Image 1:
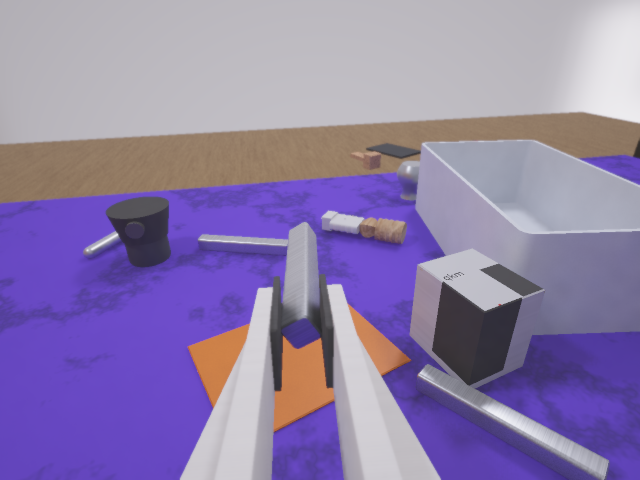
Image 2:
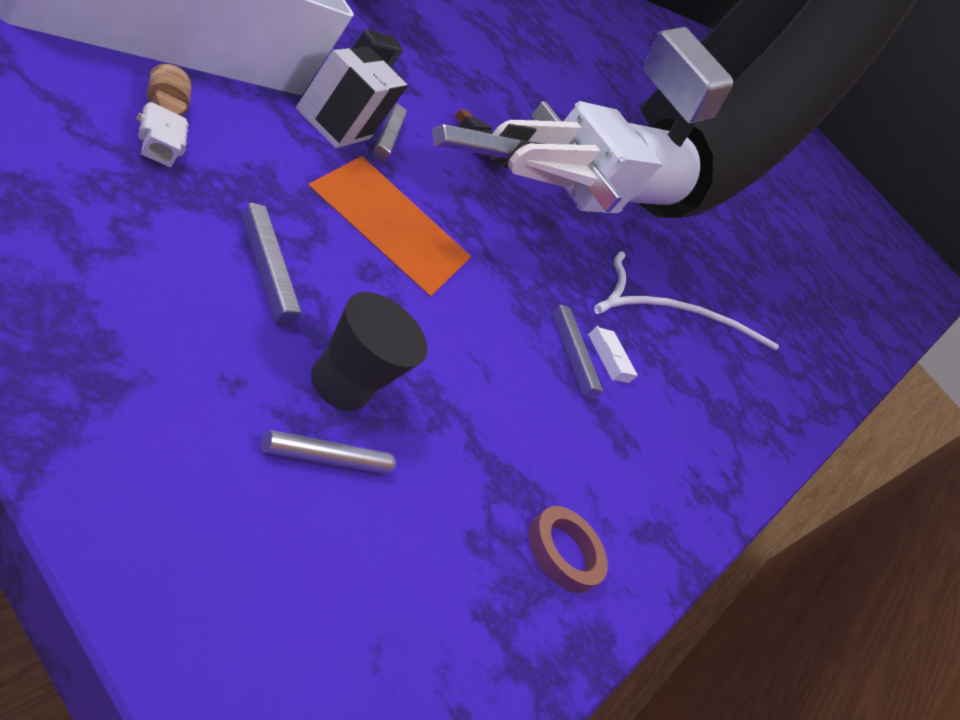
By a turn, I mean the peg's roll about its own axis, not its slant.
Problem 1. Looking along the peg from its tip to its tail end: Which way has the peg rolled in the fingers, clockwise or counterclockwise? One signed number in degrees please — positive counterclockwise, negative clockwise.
-31
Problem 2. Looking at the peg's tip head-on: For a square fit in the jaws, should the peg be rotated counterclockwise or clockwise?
counterclockwise
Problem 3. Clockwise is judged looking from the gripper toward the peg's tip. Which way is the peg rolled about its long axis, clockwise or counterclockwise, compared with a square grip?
counterclockwise
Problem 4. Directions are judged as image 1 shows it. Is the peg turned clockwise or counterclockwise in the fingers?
counterclockwise
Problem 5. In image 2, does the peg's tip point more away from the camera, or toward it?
toward
